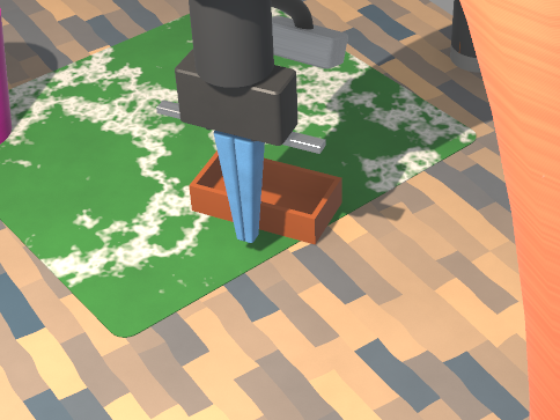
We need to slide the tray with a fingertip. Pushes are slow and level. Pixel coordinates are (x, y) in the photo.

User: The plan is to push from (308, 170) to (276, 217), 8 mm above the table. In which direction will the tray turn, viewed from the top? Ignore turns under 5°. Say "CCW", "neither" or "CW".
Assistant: CW

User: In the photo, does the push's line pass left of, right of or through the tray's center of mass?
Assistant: Right of it

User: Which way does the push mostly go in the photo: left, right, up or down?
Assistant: down
